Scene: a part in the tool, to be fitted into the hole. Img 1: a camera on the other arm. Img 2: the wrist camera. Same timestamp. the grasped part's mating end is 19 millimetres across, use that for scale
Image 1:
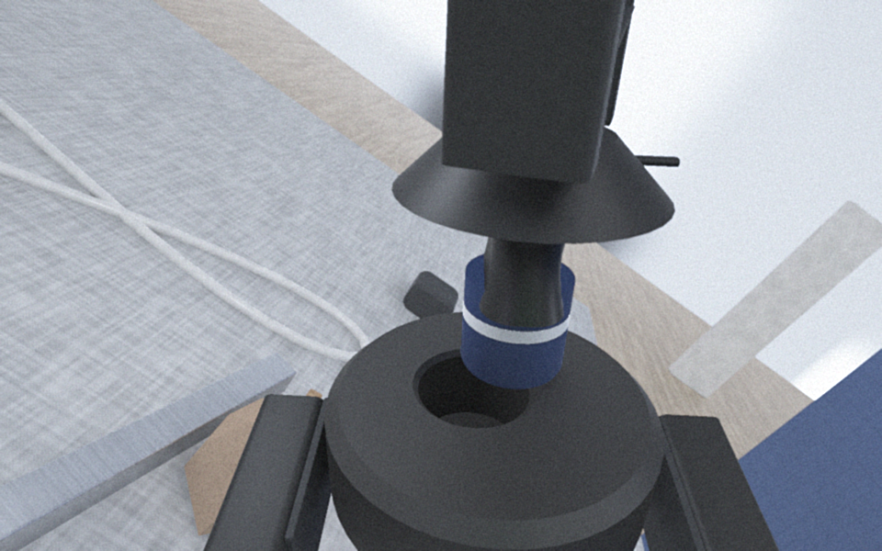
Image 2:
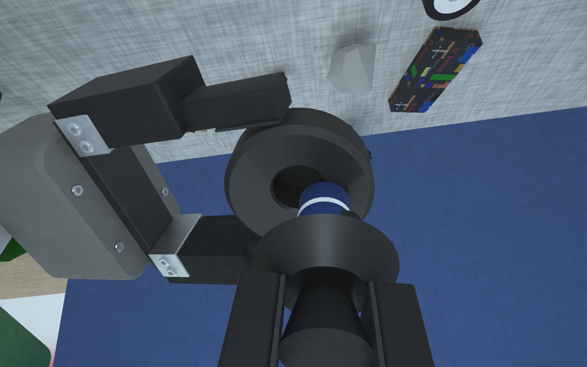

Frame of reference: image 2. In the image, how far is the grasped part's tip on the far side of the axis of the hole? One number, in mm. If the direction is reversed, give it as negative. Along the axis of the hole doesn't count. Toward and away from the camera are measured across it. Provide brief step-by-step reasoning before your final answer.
Image 2: tip at (324, 201), hole at (298, 189)
Image 1: tip at (510, 358), hole at (473, 384)
Let g be the gap along the axis, d the offset away from image 2's camera, and s the offset to the right in image 2
s ≈ 9.7 mm
In image 2 it looks 3.3 mm out along the axis: 0.6 g + 0.8 d - 0.05 s = 3.3
In image 1 it looks 5.4 mm out along the axis: 0.78 g - 0.13 d + 0.61 s = 5.4
Solving: g = 0.1 mm, d = 4.6 mm
Answer: +4.6

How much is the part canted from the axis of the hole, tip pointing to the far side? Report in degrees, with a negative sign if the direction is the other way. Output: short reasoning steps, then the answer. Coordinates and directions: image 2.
If it were straight, the part would be seen about 38° from end-on
It's seen about 38° from end-on
Its tail end leans 38 - 38 = 0°
Answer: 0
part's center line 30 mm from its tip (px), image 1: (526, 208)
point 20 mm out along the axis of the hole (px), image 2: (295, 226)
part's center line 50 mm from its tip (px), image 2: (324, 319)
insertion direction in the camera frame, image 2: [0.07, -0.58, 0.81]
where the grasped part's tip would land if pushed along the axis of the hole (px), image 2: (324, 201)
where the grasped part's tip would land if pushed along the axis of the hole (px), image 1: (510, 358)
